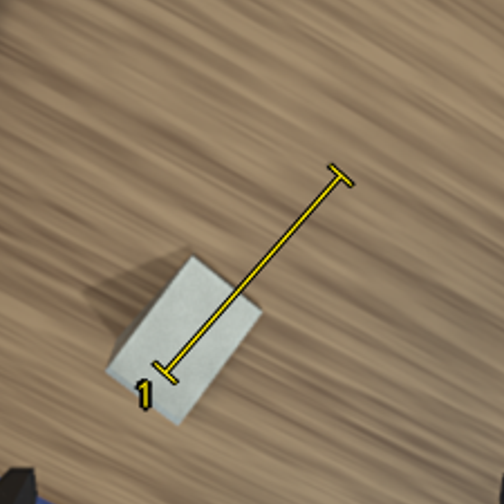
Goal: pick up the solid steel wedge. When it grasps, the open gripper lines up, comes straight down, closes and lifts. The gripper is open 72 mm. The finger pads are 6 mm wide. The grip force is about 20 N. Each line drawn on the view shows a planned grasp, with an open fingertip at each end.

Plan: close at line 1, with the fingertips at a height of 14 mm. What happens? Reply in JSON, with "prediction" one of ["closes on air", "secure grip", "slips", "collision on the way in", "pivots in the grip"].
{"prediction": "collision on the way in"}
